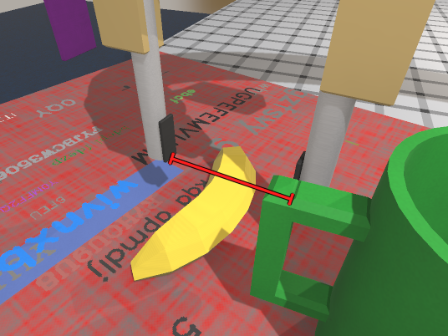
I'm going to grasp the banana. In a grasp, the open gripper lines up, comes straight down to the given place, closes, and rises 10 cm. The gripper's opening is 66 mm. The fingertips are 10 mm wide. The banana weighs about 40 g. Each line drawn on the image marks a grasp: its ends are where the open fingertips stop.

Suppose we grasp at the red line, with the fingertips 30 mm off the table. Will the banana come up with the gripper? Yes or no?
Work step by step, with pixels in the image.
Open fingertips: (171, 158) and (290, 199)
Way in: clear.
Between the pads: nothing. They close 6 mm short of it.
Answer: No
